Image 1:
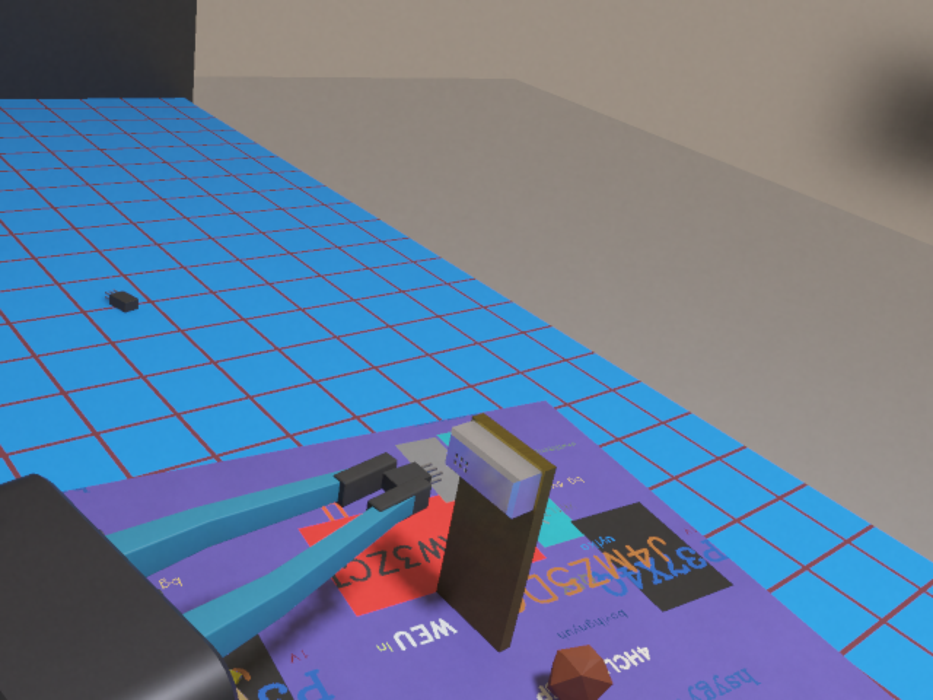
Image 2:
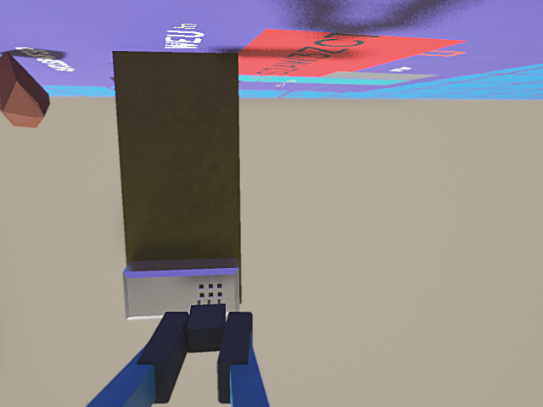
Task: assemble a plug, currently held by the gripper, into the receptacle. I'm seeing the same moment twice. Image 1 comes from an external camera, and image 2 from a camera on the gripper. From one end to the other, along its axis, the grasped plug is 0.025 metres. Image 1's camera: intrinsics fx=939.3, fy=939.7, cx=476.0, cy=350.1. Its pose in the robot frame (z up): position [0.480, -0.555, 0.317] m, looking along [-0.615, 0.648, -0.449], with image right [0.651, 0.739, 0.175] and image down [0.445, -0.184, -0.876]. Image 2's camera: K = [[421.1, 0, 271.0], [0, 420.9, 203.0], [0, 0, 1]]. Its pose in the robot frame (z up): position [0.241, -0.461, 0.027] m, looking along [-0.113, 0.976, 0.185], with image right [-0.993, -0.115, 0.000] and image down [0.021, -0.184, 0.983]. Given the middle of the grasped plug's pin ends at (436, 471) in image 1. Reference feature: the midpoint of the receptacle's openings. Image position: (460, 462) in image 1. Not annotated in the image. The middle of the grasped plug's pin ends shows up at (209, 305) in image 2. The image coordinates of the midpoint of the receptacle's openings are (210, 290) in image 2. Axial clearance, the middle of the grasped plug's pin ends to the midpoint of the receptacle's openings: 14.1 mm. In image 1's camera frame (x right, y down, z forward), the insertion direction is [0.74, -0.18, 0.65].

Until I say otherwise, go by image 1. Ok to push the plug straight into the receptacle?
Yes. It's lined up and straight, so slide it straight in.
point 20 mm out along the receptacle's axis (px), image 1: (425, 475)
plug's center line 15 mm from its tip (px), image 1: (408, 481)
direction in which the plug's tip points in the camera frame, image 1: [0.74, -0.18, 0.65]
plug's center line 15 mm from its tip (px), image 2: (208, 325)
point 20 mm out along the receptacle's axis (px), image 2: (209, 313)
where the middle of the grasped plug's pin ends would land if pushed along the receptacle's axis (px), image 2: (210, 290)
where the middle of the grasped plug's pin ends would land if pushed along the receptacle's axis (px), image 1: (461, 462)
